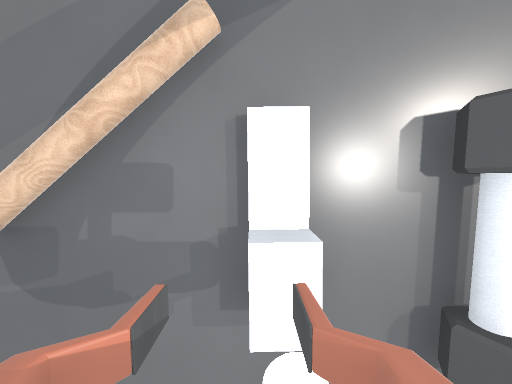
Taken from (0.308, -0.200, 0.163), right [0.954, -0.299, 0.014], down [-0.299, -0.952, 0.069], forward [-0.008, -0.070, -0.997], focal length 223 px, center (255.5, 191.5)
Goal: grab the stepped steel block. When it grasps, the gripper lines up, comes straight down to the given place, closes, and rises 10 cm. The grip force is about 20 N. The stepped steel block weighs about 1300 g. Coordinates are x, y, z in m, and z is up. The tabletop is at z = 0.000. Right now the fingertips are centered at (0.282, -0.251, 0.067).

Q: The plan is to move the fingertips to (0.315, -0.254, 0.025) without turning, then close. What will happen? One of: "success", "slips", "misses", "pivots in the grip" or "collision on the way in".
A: success
